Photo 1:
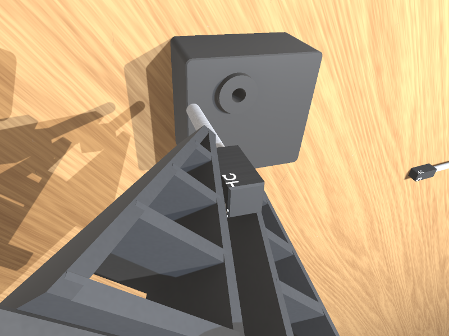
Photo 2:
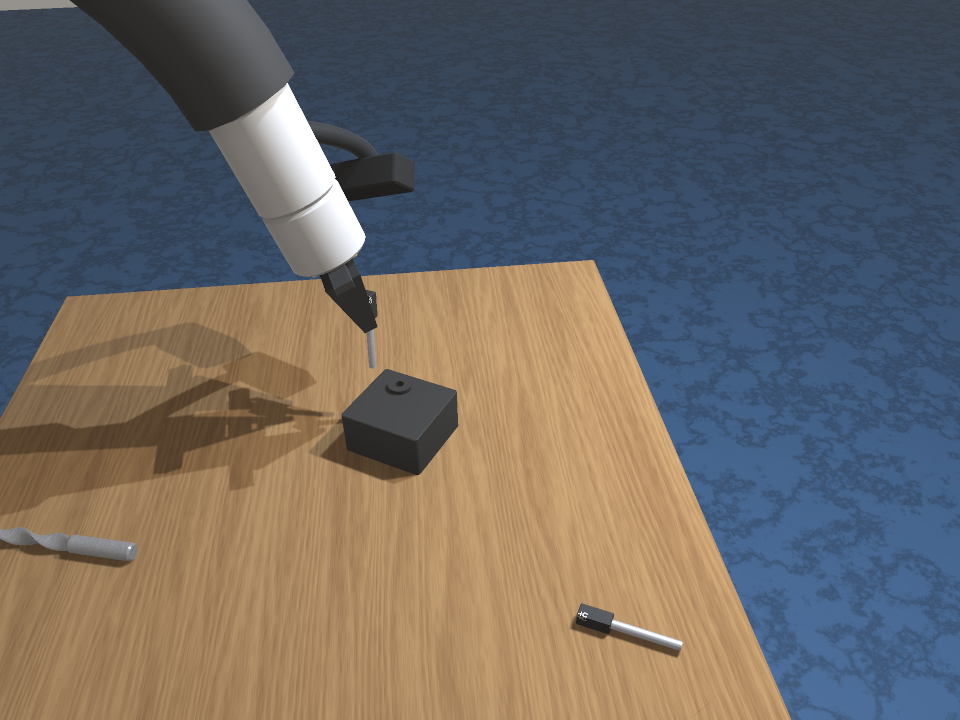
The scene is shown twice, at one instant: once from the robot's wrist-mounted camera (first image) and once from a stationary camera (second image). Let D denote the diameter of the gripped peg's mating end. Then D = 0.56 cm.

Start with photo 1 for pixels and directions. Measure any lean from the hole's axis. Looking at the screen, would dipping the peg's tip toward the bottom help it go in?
No
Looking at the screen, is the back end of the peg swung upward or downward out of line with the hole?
upward
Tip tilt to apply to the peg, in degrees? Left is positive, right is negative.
+2°
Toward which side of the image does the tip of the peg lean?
Right
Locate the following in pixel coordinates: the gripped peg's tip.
[193, 110]
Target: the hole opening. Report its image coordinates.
[238, 95]
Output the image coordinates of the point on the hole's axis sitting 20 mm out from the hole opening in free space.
[256, 116]
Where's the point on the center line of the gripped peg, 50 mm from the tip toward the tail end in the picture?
[230, 174]
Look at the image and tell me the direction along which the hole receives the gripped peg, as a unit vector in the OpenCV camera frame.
[-0.30, -0.59, 0.75]
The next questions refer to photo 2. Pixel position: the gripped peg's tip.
[372, 366]
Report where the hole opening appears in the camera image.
[399, 383]
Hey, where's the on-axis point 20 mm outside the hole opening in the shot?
[397, 363]
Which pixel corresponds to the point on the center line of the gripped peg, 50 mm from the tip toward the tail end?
[368, 308]
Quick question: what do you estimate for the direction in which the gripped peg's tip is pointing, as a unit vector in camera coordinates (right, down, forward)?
[0.00, 0.86, 0.51]
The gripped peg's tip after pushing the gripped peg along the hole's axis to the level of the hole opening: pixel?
[373, 376]
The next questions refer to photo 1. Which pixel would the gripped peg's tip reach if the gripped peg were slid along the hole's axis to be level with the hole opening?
[188, 100]
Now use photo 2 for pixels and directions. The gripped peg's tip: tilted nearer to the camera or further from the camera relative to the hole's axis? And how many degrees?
Nearer, 6 degrees
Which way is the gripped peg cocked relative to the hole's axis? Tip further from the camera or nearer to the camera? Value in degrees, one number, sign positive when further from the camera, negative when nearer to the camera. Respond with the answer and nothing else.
-6
